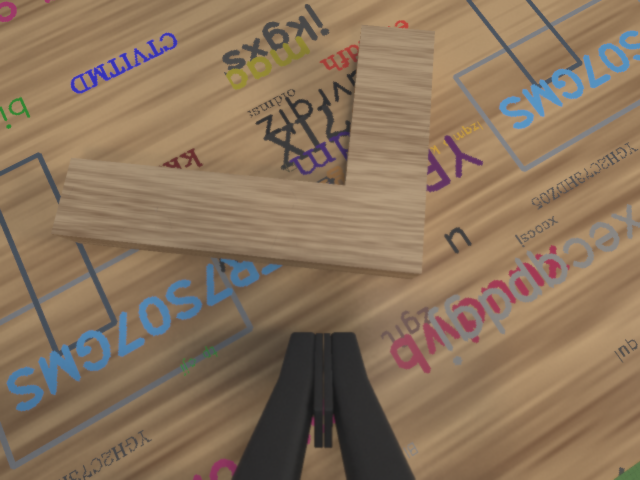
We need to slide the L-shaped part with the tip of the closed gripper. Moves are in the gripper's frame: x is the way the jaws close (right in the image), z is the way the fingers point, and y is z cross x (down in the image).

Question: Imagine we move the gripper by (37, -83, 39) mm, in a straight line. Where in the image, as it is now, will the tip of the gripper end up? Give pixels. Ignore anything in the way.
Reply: (426, 88)

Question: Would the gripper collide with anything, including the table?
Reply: Yes.
